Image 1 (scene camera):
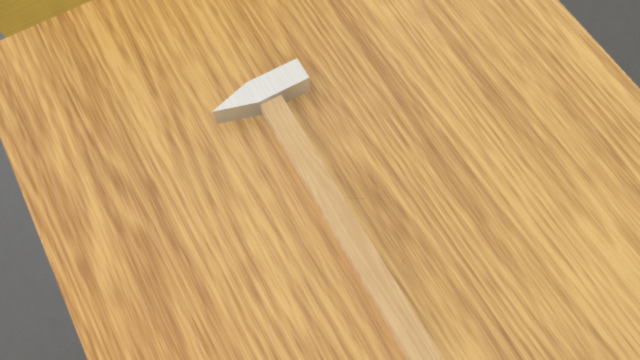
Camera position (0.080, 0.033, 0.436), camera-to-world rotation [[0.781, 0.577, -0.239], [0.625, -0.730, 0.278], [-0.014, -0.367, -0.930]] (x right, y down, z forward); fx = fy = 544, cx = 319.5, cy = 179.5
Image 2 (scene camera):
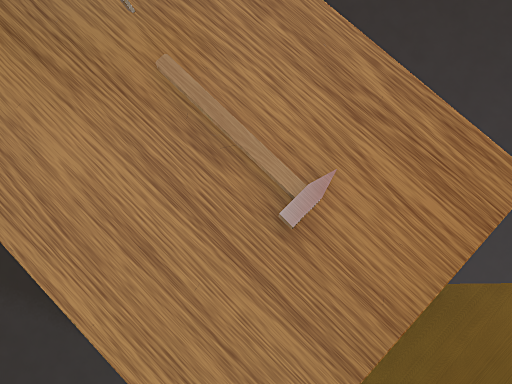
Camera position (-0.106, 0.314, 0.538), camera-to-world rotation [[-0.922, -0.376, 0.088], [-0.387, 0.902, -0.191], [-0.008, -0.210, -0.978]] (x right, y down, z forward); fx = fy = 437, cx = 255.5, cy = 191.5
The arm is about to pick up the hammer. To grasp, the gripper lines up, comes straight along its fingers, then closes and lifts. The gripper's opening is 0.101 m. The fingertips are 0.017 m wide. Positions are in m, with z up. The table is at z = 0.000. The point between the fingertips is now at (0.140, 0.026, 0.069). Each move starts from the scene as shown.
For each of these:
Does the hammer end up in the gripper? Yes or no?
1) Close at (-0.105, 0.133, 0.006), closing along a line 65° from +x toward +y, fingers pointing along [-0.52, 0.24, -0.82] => No
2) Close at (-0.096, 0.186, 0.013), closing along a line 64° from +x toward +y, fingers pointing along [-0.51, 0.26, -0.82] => Yes
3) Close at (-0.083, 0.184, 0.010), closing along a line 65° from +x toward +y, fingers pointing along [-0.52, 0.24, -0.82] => Yes
